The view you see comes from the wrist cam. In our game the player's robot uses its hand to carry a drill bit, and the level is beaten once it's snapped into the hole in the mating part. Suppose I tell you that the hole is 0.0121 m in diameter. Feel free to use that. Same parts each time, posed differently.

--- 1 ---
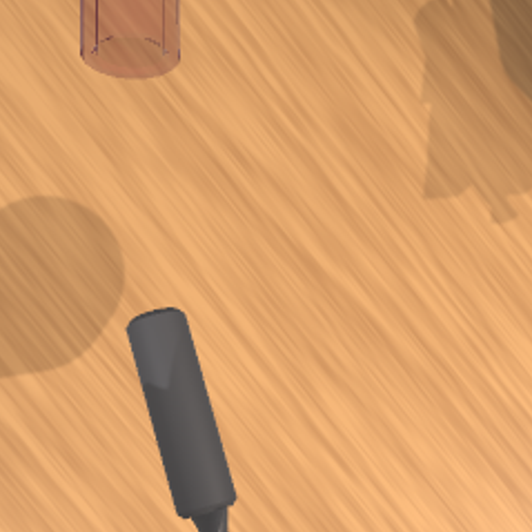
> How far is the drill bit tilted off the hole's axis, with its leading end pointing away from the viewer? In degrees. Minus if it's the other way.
4.0
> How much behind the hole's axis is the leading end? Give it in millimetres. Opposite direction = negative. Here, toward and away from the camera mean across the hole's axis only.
-0.5
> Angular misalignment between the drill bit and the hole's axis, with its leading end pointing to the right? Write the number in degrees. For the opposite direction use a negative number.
-14.5
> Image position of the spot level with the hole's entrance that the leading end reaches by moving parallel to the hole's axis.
[151, 56]

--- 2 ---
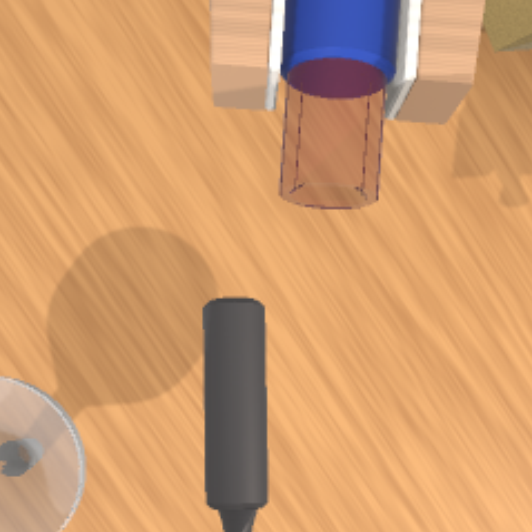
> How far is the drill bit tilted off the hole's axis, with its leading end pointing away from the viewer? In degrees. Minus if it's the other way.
2.9
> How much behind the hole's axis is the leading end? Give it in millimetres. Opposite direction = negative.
-3.5
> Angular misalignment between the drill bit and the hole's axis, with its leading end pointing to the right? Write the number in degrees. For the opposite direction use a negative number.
-5.0
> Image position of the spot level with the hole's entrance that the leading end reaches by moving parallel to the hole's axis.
[241, 185]

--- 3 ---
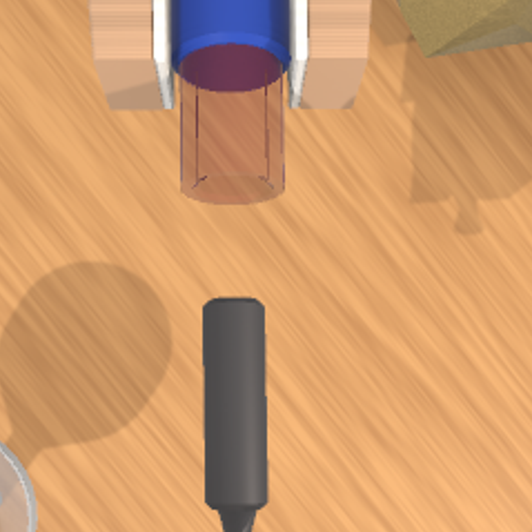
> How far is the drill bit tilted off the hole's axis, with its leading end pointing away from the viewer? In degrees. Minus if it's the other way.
-0.9
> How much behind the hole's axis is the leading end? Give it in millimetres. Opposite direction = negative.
3.5
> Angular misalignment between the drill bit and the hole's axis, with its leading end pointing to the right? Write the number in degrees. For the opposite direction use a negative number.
0.0
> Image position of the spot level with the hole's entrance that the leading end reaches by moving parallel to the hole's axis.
[231, 195]

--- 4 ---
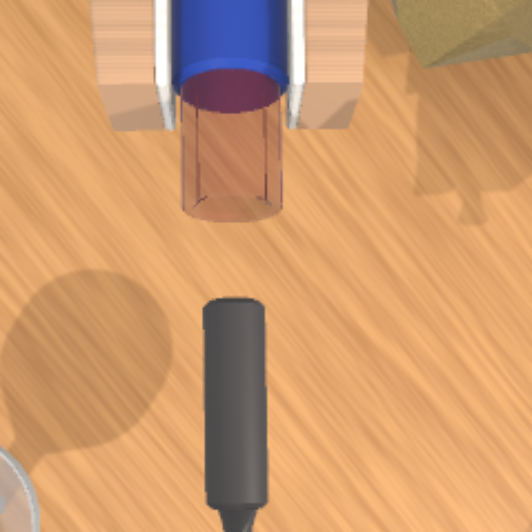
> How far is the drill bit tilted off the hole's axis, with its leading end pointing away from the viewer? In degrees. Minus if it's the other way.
0.0
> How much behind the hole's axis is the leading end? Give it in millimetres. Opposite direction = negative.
0.0
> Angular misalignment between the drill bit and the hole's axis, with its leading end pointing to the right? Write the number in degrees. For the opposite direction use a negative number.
0.0
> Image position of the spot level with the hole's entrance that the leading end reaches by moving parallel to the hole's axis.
[232, 208]

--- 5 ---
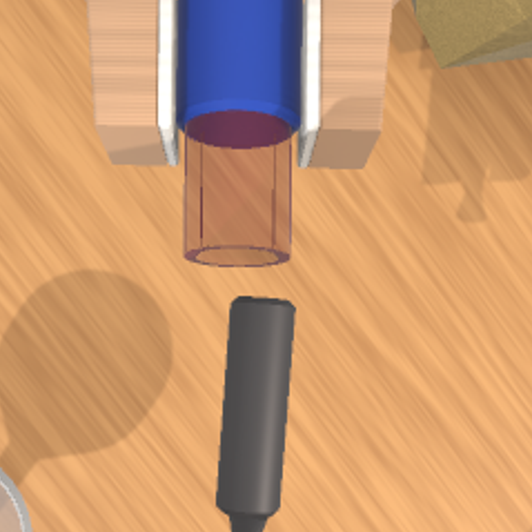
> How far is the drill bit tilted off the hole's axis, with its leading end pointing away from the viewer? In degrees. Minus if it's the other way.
-5.7
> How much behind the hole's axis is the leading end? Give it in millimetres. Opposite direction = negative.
0.4
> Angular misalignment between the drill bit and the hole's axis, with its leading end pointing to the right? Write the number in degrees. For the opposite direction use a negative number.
3.7
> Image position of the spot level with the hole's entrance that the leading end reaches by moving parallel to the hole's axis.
[264, 258]

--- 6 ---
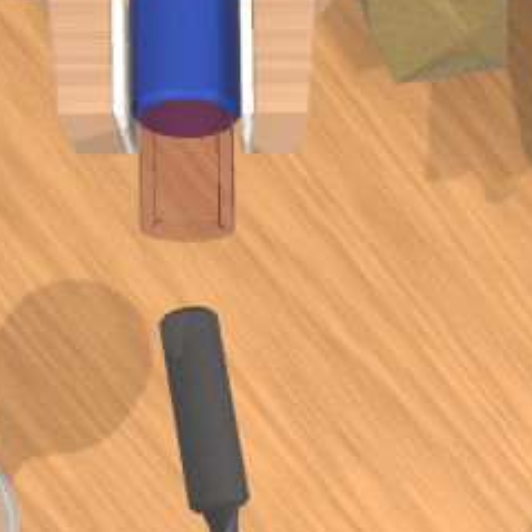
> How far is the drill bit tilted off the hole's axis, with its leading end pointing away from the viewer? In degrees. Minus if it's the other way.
7.4
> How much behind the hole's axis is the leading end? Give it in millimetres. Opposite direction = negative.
-2.1
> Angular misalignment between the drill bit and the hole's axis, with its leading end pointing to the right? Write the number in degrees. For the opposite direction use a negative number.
-8.6
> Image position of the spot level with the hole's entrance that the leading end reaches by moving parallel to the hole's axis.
[186, 226]

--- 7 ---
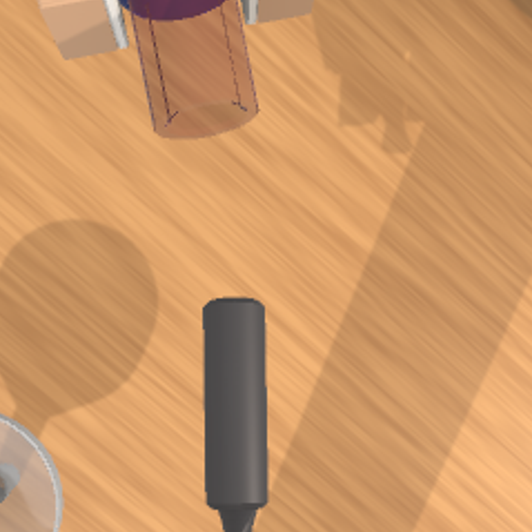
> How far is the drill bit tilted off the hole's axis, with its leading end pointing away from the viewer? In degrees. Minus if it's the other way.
4.9
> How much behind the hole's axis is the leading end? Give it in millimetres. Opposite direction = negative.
6.9
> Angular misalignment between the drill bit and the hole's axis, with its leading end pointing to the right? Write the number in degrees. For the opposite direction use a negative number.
10.2
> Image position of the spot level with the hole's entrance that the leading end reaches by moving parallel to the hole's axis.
[200, 134]

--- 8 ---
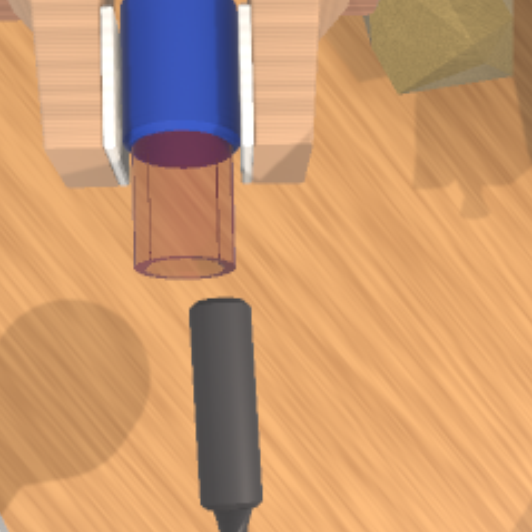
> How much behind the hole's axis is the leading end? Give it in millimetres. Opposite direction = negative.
0.1
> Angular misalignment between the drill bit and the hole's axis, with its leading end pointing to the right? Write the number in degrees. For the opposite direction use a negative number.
-2.0
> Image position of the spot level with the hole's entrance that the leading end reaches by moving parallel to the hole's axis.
[218, 268]
